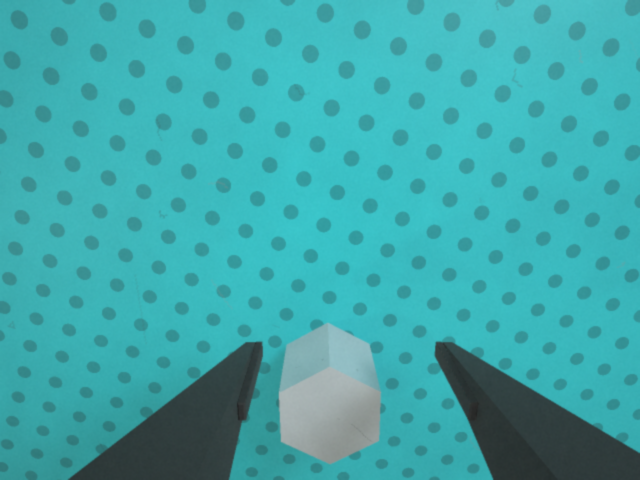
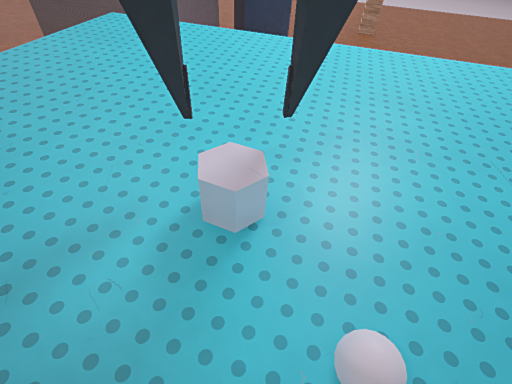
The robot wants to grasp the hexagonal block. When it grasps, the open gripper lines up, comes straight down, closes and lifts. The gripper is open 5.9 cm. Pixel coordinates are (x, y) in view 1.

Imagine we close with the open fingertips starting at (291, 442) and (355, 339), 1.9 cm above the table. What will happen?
It's held firmly, and lifts cleanly.
